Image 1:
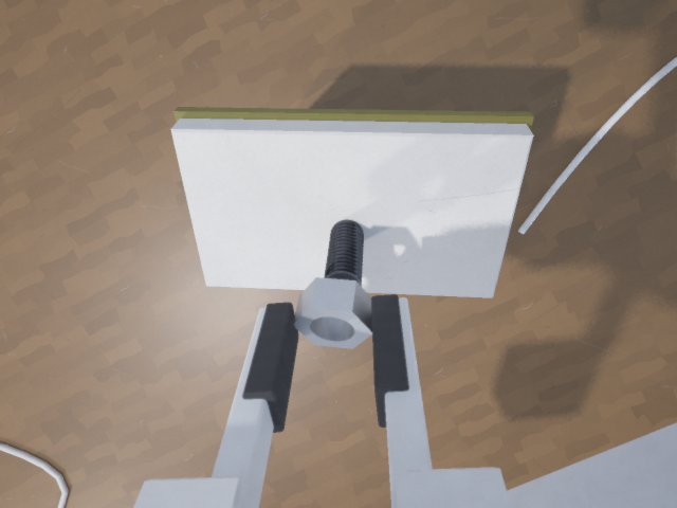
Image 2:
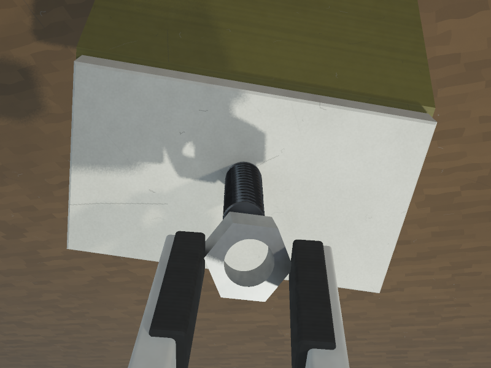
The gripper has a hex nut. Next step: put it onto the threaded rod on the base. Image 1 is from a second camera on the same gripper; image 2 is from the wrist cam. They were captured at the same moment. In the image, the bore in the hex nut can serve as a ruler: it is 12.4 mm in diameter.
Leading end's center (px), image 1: (337, 298)
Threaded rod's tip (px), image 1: (342, 287)
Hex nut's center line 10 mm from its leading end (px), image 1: (332, 328)
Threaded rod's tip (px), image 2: (243, 221)
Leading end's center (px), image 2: (244, 248)
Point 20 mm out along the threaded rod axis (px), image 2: (243, 261)
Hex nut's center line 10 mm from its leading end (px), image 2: (249, 262)
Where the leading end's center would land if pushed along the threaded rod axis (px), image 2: (244, 231)
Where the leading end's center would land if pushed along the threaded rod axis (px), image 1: (339, 278)
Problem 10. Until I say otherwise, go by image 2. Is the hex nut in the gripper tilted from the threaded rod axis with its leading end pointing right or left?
Left
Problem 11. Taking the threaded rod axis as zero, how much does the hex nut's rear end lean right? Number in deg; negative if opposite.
6
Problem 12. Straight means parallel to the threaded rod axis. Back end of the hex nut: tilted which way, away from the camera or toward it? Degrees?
Toward the camera, 12°
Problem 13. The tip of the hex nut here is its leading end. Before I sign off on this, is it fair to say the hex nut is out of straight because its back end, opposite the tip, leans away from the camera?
No
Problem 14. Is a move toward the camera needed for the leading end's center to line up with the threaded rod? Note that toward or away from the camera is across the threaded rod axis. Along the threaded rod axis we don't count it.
Yes
